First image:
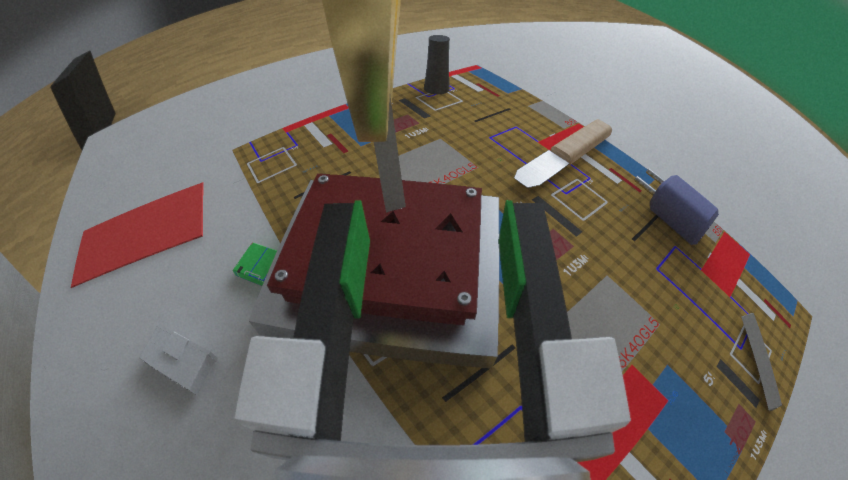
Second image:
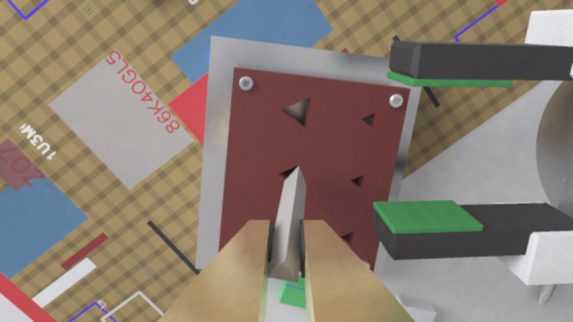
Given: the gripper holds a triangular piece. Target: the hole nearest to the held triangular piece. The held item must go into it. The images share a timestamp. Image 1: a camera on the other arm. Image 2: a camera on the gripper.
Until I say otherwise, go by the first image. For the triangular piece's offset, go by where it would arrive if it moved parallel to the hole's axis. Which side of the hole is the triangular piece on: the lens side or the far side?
the lens side
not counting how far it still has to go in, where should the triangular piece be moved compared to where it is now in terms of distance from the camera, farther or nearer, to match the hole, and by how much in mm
farther, 1.7 mm
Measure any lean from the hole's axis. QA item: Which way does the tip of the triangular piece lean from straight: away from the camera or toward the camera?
The tip leans 10° toward the camera.
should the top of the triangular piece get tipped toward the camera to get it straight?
yes
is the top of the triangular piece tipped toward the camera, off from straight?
no
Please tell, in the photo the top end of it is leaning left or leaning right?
left
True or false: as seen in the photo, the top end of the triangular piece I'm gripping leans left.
True
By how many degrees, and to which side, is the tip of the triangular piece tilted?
5° to the right
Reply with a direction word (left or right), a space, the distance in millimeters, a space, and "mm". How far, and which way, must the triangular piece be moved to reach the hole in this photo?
left 1.9 mm
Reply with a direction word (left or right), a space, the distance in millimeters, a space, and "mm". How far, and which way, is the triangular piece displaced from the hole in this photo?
right 1.9 mm
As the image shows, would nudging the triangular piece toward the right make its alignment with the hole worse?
Yes
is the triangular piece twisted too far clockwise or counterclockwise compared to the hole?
counterclockwise
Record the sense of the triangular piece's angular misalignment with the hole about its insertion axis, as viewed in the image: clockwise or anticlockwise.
anticlockwise
